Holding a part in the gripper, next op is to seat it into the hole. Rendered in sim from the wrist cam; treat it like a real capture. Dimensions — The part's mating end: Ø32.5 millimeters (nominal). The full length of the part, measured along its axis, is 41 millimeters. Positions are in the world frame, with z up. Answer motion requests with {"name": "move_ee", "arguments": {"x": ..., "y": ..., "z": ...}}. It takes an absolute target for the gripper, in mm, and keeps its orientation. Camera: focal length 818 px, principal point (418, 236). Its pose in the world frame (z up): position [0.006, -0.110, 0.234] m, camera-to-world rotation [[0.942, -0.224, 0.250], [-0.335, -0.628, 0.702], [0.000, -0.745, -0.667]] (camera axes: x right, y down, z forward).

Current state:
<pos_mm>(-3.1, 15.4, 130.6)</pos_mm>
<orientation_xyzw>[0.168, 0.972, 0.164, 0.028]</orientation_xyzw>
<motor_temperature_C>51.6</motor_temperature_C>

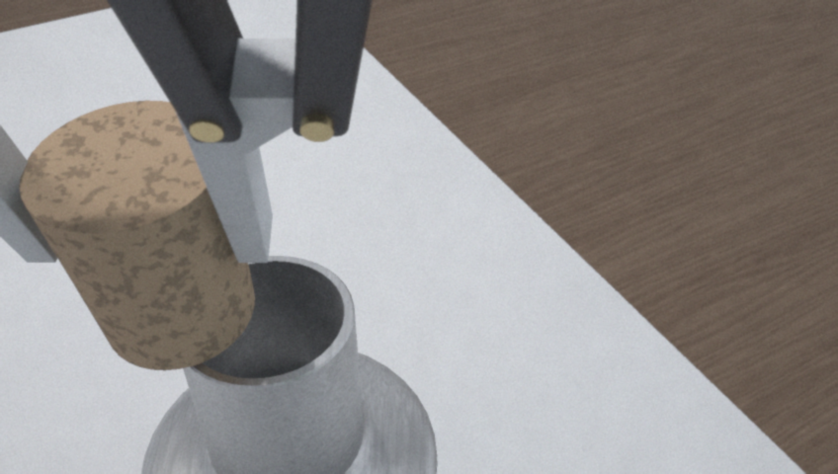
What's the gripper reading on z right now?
130.6 mm

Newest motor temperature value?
51.6 C

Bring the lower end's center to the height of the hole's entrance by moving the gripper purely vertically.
{"name": "move_ee", "arguments": {"x": -3.1, "y": 15.4, "z": 129.1}}
